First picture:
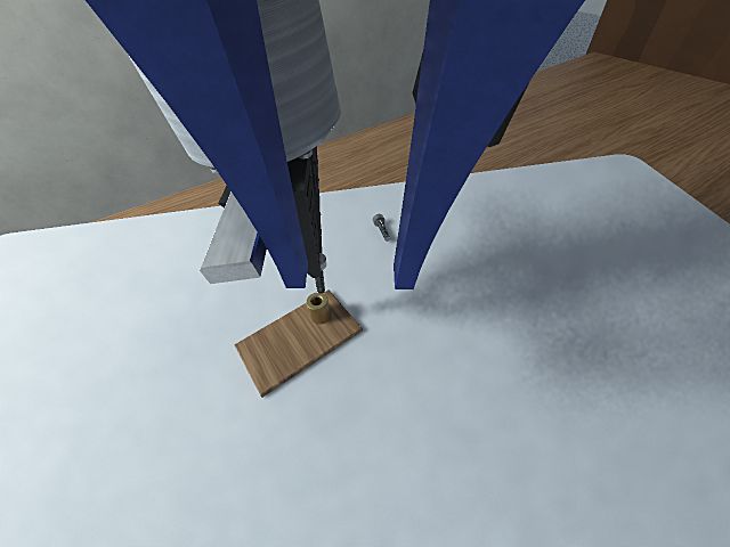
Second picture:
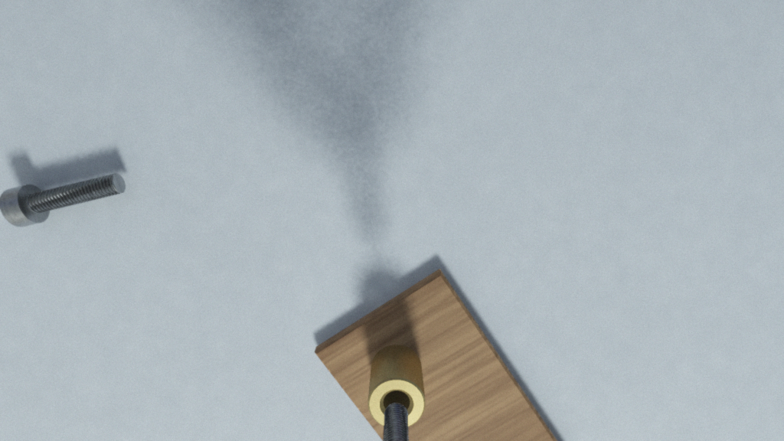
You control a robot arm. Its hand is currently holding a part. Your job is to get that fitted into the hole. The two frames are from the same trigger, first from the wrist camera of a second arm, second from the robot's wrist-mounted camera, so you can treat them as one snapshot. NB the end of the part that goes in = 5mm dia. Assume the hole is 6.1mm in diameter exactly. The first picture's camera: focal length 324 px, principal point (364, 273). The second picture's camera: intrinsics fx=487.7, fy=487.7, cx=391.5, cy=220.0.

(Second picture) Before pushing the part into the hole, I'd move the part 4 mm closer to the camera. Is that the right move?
No. That move goes the wrong way. Swing the part's back end 4° farther from the camera, pivoting on its leading end. Move the part 4 mm farther from the camera. Then guide it straight in.
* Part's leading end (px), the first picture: (320, 290)
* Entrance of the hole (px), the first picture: (316, 300)
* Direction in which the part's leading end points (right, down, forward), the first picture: [-0.02, 0.67, 0.74]
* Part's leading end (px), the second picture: (396, 413)
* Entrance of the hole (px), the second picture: (396, 404)
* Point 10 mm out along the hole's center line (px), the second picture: (396, 432)
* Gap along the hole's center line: 9 mm
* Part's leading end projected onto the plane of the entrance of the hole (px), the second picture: (396, 389)
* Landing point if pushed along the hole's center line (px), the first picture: (323, 299)
